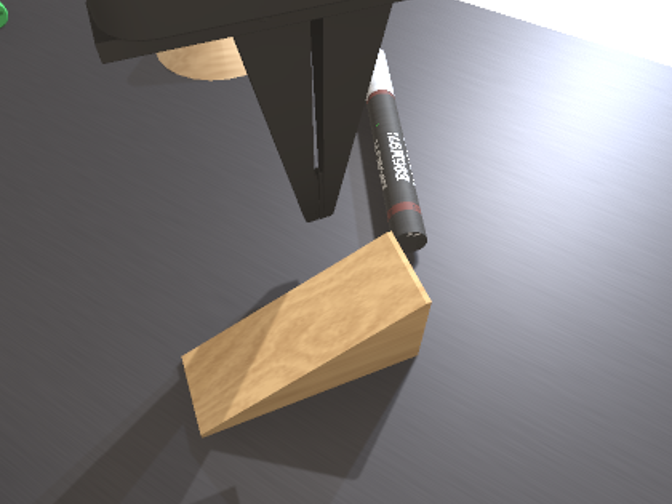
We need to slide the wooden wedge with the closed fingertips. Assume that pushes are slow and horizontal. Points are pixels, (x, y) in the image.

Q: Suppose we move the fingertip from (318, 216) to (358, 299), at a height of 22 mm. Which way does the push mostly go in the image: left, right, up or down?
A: down

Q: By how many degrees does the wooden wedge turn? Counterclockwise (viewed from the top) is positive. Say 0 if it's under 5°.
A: -12
